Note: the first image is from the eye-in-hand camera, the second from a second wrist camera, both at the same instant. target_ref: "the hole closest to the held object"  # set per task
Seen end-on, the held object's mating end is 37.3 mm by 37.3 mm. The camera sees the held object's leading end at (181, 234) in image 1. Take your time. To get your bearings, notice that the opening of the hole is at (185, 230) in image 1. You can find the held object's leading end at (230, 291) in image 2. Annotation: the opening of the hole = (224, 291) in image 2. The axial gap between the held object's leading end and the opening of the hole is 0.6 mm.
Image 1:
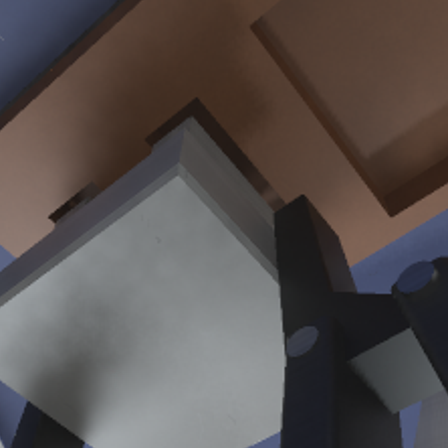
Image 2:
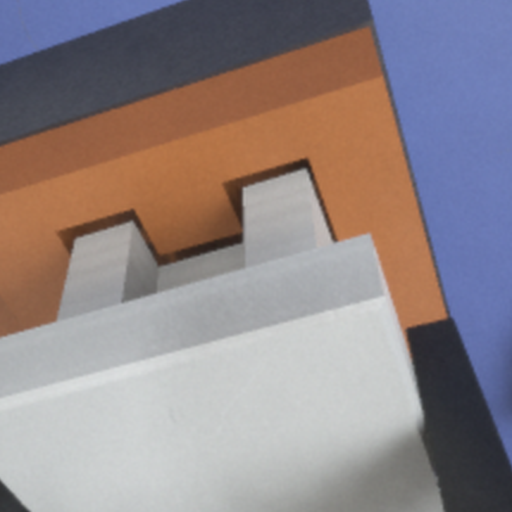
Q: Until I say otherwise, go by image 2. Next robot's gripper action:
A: It's lined up and straight, so slide it straight in.
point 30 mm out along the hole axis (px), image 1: (175, 320)
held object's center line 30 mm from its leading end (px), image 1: (169, 327)
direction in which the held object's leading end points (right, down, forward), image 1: [0.03, -0.65, 0.76]
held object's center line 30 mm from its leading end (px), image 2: (231, 436)
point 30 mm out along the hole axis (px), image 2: (220, 436)
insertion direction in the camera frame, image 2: [0.00, -0.65, 0.76]
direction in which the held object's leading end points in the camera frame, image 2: [-0.02, -0.65, 0.76]
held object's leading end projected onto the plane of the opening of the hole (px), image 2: (230, 289)
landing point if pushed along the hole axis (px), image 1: (182, 233)
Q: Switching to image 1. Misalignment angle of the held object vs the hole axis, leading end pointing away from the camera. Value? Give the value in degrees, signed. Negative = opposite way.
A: -0.9
